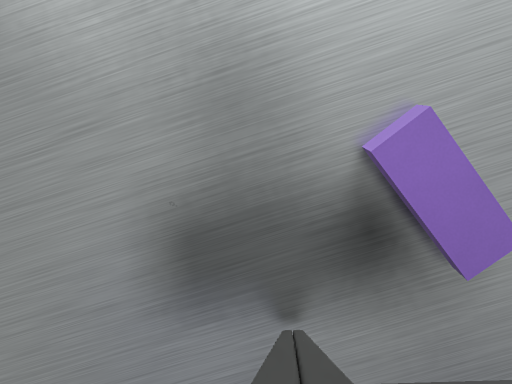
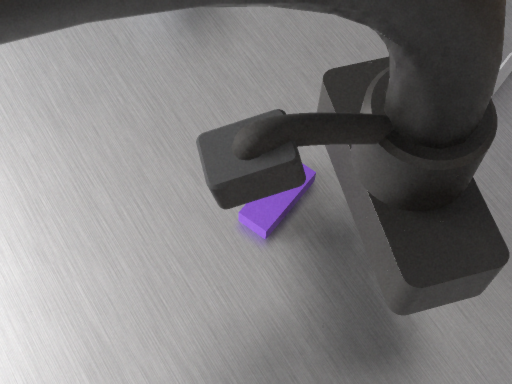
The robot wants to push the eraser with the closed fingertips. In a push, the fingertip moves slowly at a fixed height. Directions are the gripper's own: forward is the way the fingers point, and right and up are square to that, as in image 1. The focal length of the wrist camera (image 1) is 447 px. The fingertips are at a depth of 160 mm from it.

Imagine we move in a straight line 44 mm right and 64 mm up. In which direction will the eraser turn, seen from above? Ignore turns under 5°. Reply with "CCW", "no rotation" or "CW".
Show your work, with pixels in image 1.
The push goes from (292, 334) to (424, 153).
In image 1, it goes mostly up.
The center of mass is at (442, 193).
The push's line passes left of the center of mass.
Pushing up, left of the center of mass, turns it clockwise.
Answer: CW

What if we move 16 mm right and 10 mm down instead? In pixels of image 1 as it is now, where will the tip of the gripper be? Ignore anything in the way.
(335, 356)
